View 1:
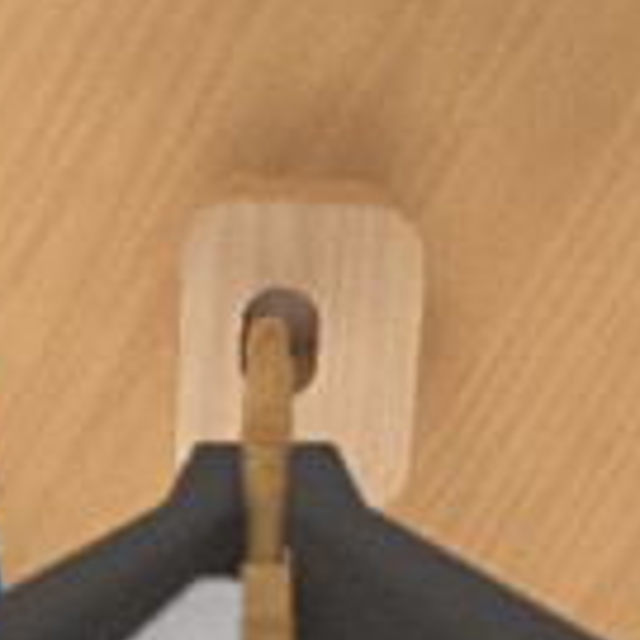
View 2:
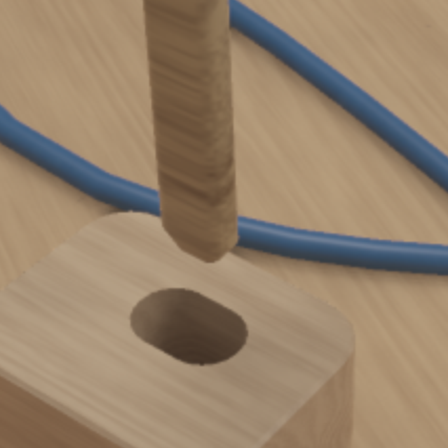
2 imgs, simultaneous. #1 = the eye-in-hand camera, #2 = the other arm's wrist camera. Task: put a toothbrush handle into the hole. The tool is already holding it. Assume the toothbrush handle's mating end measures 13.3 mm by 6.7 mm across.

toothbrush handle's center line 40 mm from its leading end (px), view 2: [187, 33]

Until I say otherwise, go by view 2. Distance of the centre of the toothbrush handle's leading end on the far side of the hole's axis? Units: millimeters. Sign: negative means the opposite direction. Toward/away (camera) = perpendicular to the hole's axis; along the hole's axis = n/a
+0.4

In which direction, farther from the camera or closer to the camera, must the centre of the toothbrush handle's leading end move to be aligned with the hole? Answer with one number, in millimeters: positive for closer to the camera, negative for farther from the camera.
+0.4

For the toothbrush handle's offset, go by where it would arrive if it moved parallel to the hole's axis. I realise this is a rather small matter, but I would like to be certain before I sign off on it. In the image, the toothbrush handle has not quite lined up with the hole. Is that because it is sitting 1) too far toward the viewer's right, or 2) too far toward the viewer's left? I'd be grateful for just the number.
1
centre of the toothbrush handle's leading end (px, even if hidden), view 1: [267, 351]
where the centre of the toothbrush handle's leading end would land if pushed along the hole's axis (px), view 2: [205, 322]

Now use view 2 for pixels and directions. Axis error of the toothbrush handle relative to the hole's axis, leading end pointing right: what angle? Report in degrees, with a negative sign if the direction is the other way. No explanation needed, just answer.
0
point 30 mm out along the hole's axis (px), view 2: [178, 183]
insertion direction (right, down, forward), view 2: [-0.04, 0.75, 0.66]
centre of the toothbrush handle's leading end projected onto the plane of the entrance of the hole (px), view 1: [268, 334]
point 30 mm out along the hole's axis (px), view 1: [280, 380]
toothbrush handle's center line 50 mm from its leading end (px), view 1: [266, 425]
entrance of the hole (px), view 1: [279, 344]

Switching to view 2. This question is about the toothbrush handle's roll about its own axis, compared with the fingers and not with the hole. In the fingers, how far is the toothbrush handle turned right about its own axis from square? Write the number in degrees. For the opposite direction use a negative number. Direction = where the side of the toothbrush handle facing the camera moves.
-2
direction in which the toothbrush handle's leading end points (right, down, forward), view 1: [0.03, -0.25, 0.97]
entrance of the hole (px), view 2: [188, 325]
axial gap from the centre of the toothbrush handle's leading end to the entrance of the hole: 16.1 mm
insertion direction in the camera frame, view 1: [0.02, -0.25, 0.97]
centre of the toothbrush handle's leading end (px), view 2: [200, 249]

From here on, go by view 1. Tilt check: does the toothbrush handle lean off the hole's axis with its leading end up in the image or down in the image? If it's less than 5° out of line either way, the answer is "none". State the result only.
none
